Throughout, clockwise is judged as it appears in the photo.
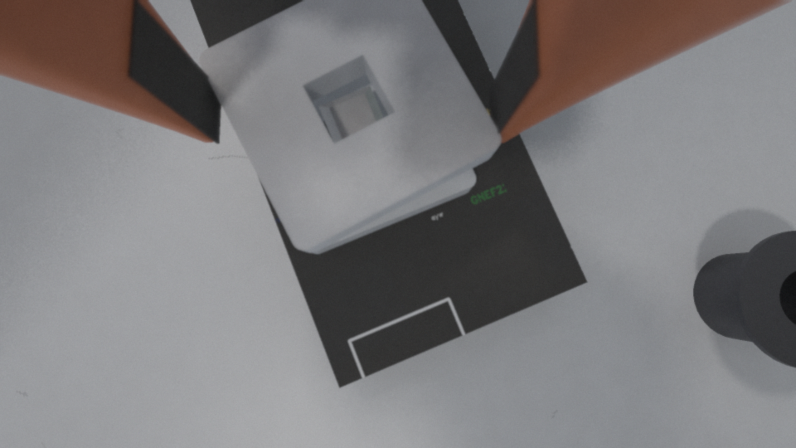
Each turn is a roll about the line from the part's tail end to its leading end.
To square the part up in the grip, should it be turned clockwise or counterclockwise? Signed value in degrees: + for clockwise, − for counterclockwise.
28
